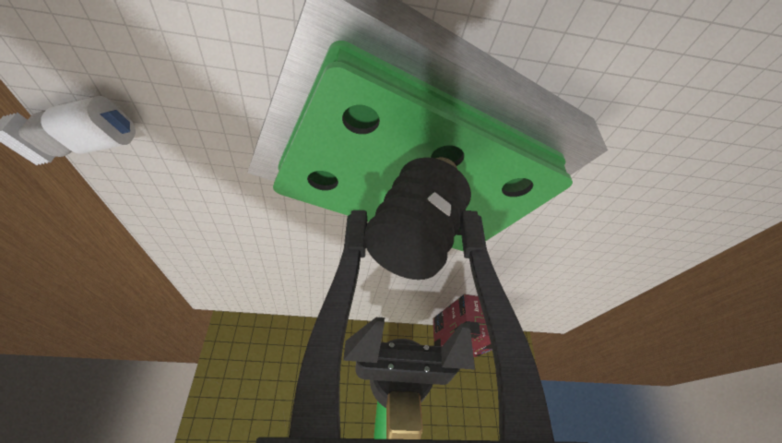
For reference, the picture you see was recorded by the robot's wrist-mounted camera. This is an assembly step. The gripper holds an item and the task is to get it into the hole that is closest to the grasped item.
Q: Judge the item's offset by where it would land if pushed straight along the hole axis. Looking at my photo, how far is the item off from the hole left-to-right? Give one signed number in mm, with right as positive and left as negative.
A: -2 mm
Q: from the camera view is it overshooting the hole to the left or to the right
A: to the left
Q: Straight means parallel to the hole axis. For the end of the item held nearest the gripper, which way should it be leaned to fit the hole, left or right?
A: right
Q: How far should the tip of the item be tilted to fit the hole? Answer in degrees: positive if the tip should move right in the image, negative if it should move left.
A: -20°
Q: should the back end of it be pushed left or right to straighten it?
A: right
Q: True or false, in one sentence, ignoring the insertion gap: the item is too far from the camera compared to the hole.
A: False, it is not too far from the camera.
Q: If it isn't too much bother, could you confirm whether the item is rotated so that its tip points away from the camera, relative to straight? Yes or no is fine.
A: Yes
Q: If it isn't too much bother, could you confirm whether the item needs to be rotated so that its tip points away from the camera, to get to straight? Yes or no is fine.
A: No
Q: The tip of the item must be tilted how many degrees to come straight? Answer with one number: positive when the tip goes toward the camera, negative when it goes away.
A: +13°
